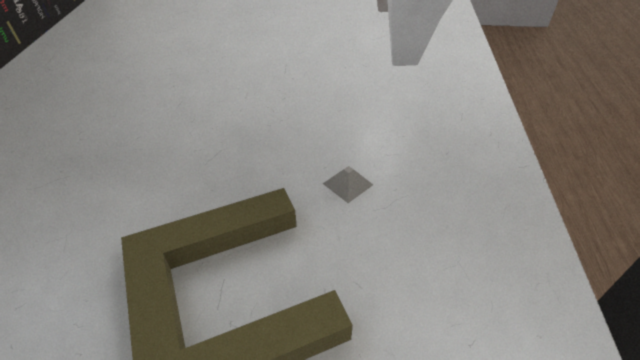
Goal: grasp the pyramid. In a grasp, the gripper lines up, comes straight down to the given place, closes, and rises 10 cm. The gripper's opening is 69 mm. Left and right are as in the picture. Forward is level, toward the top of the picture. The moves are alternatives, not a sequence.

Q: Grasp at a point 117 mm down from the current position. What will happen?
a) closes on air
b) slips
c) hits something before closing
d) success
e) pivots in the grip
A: a

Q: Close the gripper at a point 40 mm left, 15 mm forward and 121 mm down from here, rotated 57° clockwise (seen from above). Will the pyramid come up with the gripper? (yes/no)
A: no
